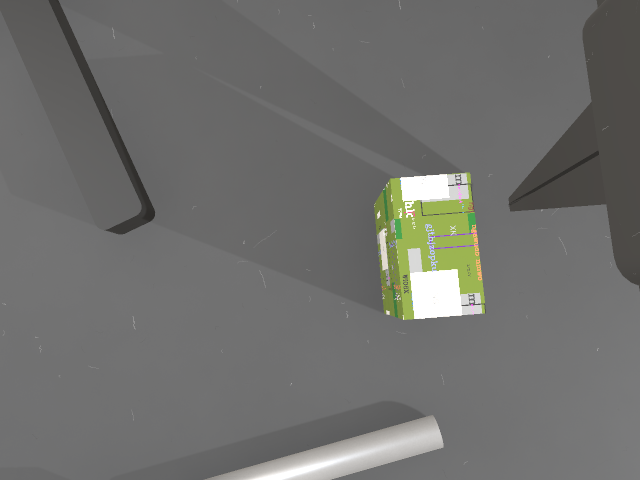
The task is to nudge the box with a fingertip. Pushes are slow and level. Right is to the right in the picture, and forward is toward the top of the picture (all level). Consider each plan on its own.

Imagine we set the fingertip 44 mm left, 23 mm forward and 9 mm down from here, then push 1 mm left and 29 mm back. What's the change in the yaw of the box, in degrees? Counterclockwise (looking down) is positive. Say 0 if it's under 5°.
-8

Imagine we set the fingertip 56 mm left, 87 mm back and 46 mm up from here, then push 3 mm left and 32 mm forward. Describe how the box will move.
It slides along with almost no turn.

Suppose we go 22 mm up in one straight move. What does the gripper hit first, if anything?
Nothing

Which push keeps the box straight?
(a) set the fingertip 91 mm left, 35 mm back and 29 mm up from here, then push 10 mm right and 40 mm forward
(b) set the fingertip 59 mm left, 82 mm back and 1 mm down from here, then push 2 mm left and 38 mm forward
(b)

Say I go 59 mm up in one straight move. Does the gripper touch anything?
No.

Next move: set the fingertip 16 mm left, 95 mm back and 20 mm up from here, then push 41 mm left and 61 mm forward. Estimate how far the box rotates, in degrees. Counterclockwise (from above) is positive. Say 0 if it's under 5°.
0

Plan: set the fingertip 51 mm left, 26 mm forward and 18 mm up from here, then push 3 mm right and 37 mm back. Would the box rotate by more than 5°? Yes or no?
Yes

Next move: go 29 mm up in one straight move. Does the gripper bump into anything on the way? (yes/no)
no
